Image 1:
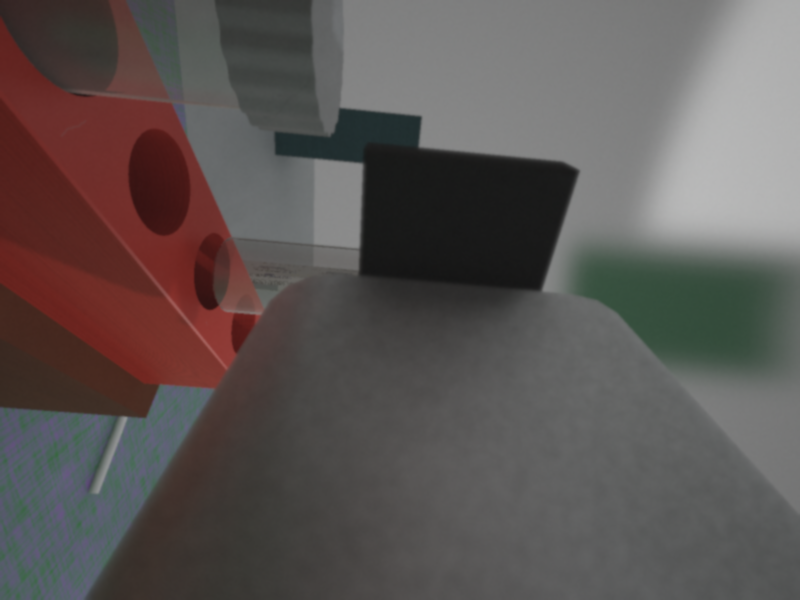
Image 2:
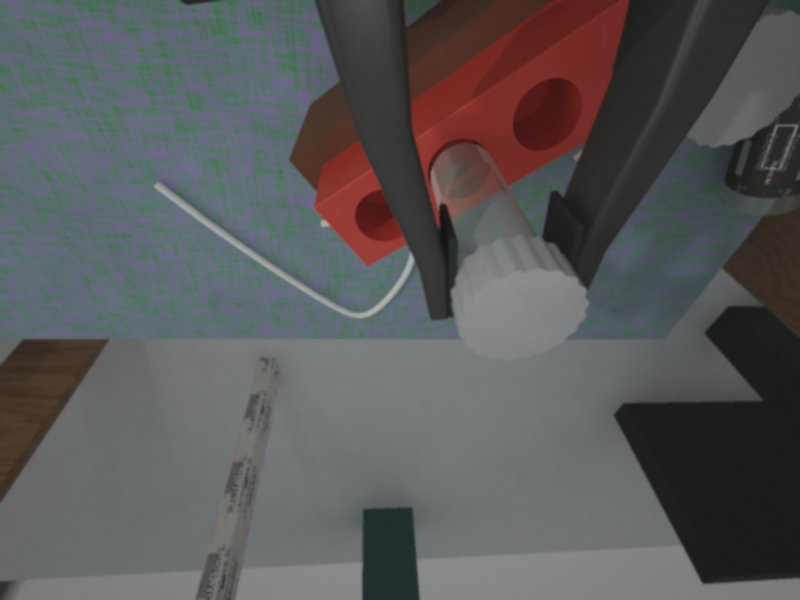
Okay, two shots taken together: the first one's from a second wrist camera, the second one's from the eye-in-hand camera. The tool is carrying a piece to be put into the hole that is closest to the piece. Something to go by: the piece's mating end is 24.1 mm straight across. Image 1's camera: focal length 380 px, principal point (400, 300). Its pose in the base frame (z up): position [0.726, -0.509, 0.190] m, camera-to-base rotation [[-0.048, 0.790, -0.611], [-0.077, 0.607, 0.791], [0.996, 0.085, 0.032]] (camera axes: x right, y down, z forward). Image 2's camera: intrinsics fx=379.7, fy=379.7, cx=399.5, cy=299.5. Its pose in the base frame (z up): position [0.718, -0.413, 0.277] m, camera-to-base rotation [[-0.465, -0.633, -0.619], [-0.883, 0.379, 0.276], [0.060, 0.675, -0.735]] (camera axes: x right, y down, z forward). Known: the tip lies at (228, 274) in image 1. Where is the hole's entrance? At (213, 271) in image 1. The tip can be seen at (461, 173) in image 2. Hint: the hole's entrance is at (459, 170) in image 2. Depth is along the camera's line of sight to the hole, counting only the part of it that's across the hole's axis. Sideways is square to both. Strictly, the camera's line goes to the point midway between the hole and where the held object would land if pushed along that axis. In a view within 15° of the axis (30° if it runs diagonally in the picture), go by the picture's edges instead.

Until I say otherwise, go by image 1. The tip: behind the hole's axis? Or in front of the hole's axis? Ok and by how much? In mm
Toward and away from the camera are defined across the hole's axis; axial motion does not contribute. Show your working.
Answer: Image 1: tip at (228, 274), hole at (213, 271)
Image 2: tip at (461, 173), hole at (459, 170)
Let g be the gap along the axis, d the offset away from image 1's camera, and s the offset downward in image 1
s ≈ 0.4 mm
In image 1 it looks 4.2 mm out along the axis: 0.91 g + 0.41 d = 4.2
In image 2 it looks 0.4 mm across the axis (right is positive): -0.76 d - 0.65 s = 0.4
Solving: g = 5.0 mm, d = -0.9 mm
Final answer: 0.9 mm in front
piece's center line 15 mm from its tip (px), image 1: (274, 278)
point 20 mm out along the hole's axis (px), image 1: (275, 277)
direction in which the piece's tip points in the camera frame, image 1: [-1.00, -0.09, -0.03]
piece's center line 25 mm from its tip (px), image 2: (474, 206)
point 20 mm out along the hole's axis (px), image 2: (469, 194)
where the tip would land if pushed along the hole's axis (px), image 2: (459, 168)
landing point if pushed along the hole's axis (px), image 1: (212, 273)
